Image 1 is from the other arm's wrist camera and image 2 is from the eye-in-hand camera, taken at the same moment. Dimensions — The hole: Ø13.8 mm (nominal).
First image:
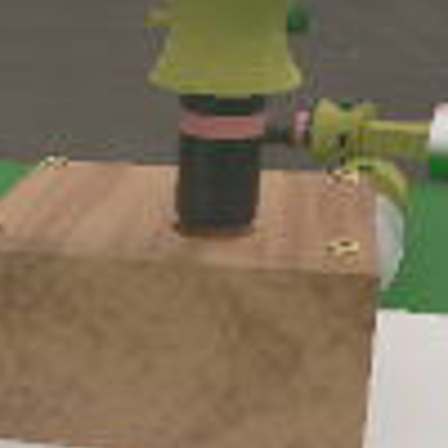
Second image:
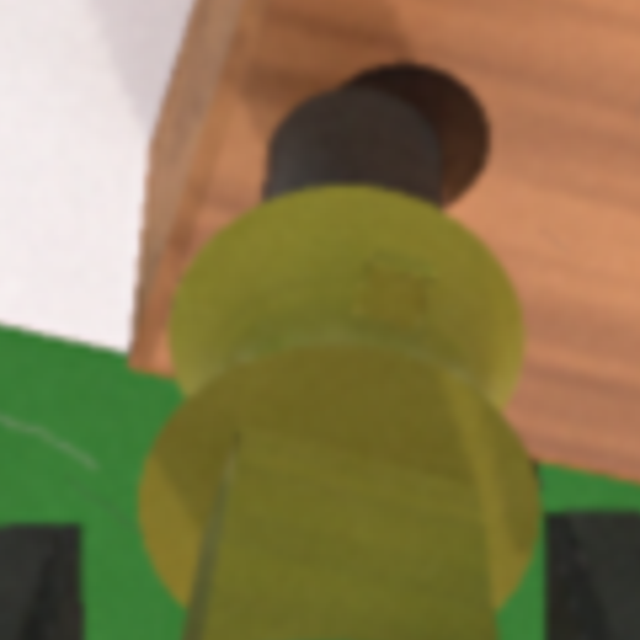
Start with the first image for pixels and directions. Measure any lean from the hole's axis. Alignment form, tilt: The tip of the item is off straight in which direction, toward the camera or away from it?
The tip is off straight by 4° away from the camera.
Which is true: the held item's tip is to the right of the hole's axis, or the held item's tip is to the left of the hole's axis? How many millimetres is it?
0 mm
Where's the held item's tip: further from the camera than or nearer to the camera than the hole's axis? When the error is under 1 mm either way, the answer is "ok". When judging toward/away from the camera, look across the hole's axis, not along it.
nearer
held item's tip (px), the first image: [215, 215]
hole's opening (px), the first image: [212, 227]
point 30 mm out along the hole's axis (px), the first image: [221, 42]
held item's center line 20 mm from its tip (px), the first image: [223, 92]
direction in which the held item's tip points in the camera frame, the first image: [0.01, 0.92, 0.40]
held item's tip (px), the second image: [354, 161]
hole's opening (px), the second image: [401, 142]
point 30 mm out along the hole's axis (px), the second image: [431, 387]
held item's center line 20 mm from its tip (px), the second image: [347, 320]
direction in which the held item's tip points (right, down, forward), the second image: [0.01, -0.36, 0.93]
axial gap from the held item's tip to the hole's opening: 3 mm
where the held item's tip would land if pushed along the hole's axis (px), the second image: [352, 139]
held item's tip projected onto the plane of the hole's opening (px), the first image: [214, 234]
